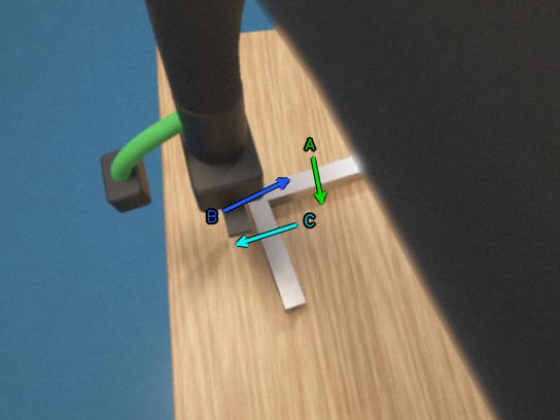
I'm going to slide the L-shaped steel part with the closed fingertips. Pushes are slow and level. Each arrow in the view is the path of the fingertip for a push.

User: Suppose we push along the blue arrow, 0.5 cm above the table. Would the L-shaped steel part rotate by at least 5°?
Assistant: Yes
